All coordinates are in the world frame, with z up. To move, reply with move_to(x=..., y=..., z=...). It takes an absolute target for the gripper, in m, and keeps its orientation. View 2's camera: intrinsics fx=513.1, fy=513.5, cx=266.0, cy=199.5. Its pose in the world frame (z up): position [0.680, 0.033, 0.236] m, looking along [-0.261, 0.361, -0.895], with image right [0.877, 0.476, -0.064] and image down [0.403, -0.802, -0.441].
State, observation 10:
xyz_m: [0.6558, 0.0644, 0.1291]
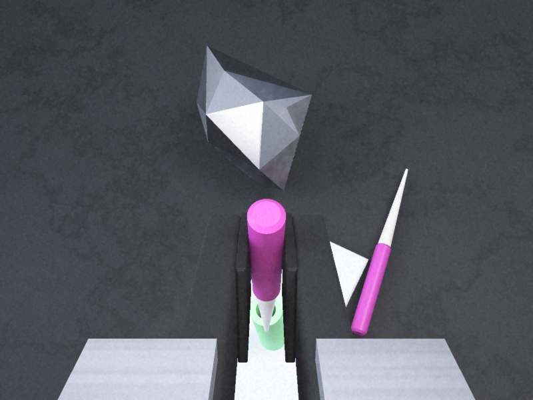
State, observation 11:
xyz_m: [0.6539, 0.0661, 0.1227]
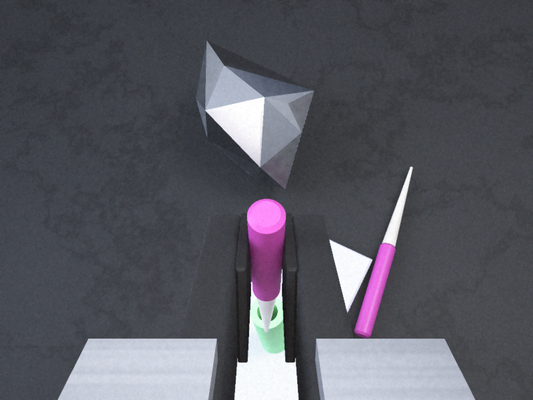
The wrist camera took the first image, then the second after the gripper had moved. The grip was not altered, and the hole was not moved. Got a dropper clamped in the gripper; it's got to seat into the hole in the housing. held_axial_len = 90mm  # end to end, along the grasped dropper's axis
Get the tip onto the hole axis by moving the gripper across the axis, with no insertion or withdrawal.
move_to(x=0.6510, y=0.0721, z=0.1227)
